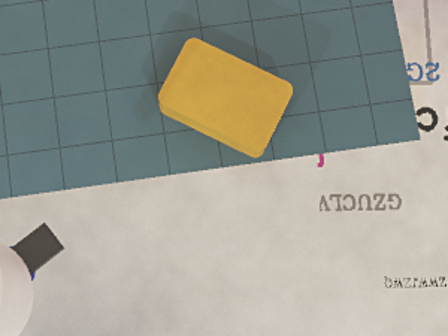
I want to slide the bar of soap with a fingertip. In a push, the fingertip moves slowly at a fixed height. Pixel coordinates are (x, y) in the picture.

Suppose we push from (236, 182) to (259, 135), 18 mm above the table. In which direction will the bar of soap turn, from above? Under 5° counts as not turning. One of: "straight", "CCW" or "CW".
CCW
